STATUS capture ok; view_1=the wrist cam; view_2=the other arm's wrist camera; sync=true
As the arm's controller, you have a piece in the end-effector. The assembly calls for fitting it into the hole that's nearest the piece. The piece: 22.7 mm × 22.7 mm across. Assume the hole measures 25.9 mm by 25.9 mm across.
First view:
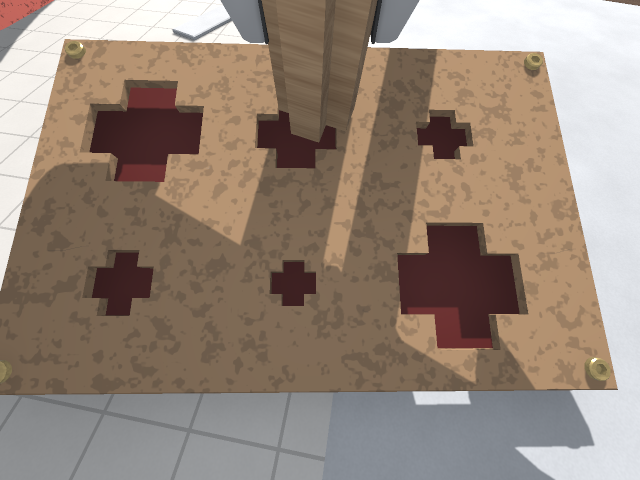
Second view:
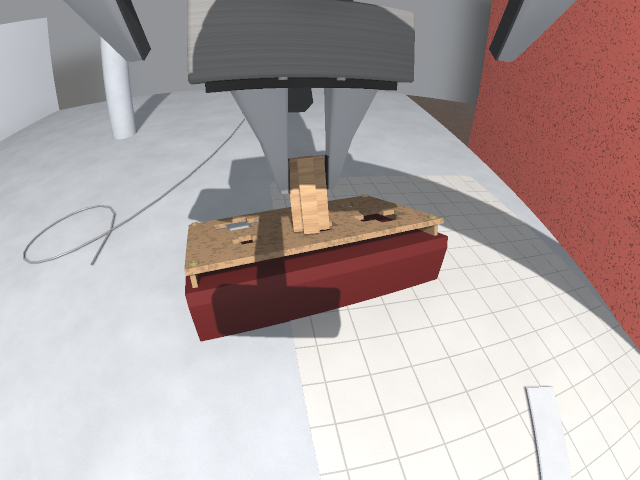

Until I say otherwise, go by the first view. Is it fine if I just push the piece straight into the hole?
Not yet. Roll the piece 19° counterclockwise, as seen from its rear end. Move the piece 6.8 mm left and 7.2 mm closer to the camera. Then push it straight in.
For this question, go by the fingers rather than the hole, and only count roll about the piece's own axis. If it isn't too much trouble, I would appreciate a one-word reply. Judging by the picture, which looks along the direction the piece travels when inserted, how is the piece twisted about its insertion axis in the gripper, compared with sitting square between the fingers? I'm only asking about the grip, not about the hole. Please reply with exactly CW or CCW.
CW
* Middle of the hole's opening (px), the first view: (296, 131)
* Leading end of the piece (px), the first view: (316, 108)
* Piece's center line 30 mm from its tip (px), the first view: (319, 17)
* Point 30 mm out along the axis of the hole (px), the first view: (289, 49)
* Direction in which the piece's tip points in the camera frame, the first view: [-0.03, 0.23, 0.97]
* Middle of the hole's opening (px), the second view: (317, 226)
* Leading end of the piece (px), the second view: (311, 228)
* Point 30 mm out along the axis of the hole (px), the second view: (313, 182)
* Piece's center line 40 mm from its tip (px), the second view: (306, 166)
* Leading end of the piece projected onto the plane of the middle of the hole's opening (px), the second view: (311, 230)
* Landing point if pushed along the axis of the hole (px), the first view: (316, 111)
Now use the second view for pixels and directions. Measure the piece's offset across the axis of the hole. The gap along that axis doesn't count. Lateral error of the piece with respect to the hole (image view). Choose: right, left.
Left
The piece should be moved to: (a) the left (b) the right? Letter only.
b
